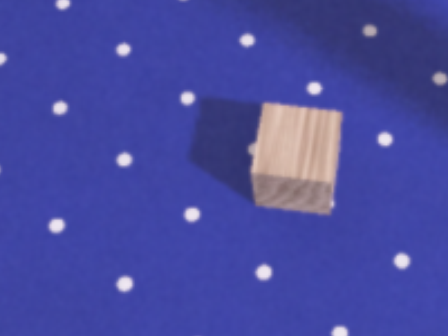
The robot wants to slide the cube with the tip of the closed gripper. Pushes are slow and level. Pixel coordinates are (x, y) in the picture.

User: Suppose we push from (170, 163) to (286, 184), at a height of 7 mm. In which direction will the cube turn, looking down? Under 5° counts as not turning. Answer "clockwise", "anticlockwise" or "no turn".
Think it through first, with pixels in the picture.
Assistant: In the picture, it goes mostly right.
The center of mass is at (297, 159). Projected to the push's height, it's at (297, 169).
The push's line passes below the center of mass.
Pushing right, below the center of mass, turns it counterclockwise.
Answer: anticlockwise
